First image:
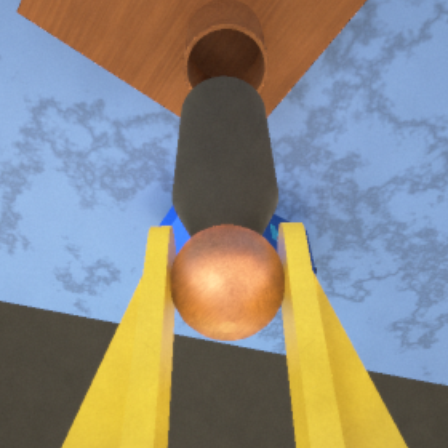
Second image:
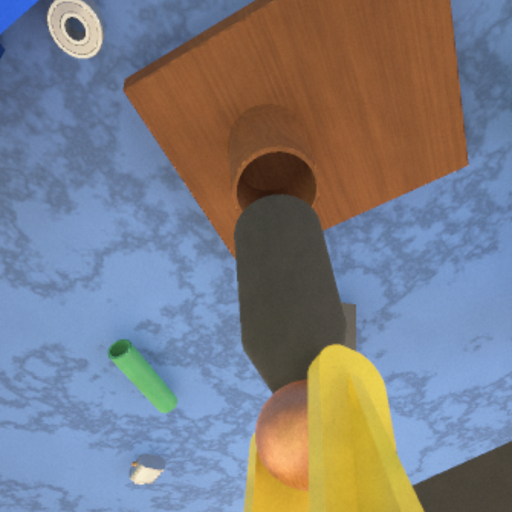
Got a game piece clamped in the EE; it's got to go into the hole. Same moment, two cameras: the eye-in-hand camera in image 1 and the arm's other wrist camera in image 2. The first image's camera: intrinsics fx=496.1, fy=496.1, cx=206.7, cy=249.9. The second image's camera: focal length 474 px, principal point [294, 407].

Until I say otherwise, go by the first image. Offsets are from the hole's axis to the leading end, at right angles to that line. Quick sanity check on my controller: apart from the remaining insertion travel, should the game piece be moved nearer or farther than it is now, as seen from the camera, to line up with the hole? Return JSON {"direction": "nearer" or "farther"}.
{"direction": "nearer"}
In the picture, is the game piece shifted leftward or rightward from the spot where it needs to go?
It's shifted leftward.
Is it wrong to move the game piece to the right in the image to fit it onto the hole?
No
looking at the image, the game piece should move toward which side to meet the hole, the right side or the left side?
the right side
